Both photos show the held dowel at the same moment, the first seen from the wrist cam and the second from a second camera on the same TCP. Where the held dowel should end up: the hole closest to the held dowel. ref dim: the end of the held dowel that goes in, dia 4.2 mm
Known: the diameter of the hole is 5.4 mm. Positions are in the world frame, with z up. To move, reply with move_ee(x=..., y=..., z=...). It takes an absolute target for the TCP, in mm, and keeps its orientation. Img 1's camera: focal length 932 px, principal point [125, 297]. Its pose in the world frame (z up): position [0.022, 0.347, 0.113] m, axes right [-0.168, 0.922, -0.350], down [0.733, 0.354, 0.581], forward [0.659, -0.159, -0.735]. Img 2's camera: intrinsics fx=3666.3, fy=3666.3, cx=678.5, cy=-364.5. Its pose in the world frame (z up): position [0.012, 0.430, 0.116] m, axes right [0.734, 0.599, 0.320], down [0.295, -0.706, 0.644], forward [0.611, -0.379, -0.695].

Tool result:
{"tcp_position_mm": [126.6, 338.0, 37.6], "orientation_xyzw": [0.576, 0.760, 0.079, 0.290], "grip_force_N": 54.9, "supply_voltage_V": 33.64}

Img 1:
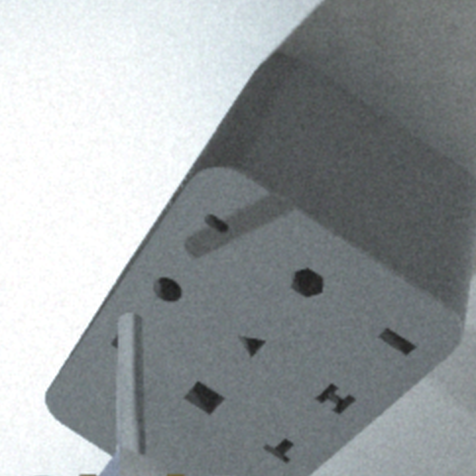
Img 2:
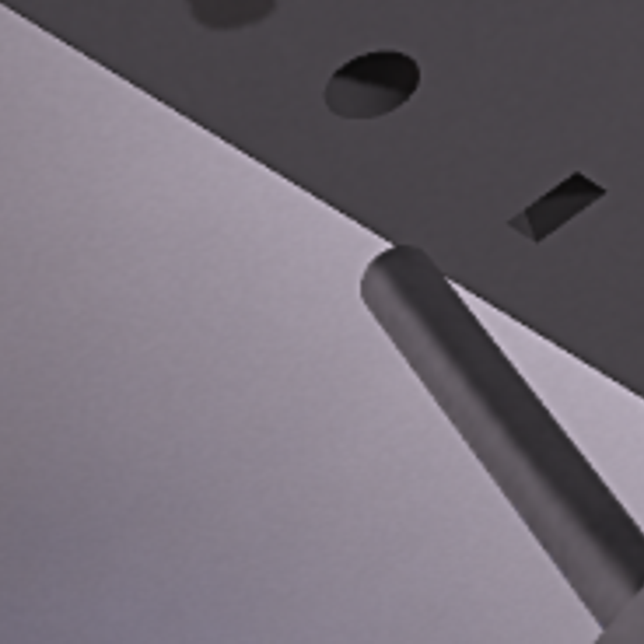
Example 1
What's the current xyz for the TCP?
[126.6, 338.0, 37.6]

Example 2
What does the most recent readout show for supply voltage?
33.64 V

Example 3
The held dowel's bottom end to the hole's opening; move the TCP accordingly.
move_ee(x=126.7, y=340.9, z=26.1)
